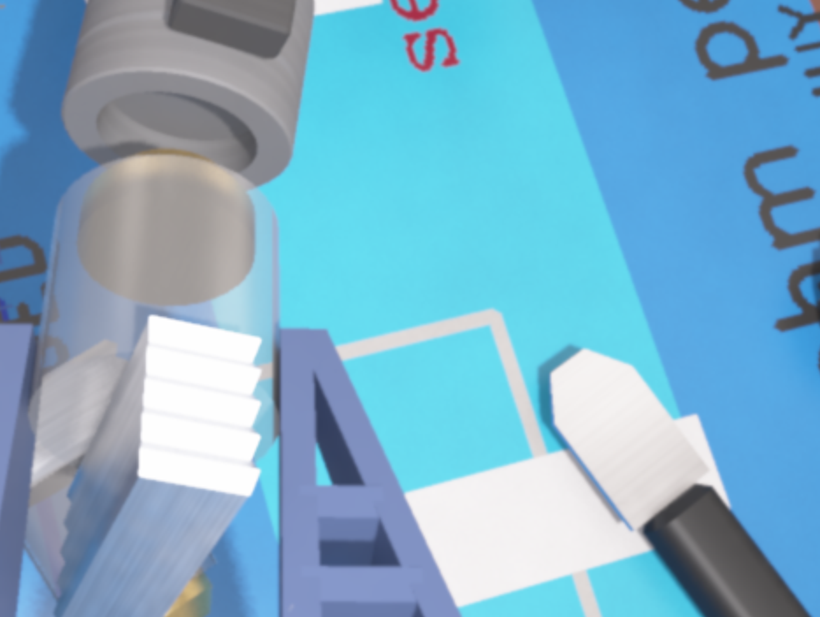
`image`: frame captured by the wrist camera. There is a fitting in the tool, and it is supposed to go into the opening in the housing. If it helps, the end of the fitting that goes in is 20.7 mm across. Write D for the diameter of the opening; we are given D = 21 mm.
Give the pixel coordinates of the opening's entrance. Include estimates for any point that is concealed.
(176, 138)
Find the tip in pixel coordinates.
(170, 192)
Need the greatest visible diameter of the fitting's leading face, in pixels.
126
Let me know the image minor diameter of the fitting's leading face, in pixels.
84
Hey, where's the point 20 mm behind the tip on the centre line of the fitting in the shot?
(161, 326)
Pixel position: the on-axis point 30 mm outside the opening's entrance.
(134, 353)
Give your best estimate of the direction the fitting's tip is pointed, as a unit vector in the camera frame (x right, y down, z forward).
[0.00, -0.79, 0.62]
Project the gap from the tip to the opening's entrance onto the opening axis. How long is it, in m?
0.0114 m
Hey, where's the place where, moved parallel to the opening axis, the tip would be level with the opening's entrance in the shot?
(185, 113)
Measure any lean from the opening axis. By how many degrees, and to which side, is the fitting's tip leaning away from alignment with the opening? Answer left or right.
5 degrees, left
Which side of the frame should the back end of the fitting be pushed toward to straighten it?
Left
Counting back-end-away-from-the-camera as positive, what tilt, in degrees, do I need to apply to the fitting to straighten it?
14 degrees
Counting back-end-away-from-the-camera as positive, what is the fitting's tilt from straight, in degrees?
-14 degrees
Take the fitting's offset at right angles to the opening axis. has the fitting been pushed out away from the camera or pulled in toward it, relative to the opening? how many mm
pulled in toward the camera, 6.4 mm
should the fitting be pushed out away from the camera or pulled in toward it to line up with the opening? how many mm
pushed out away from the camera, 6.4 mm
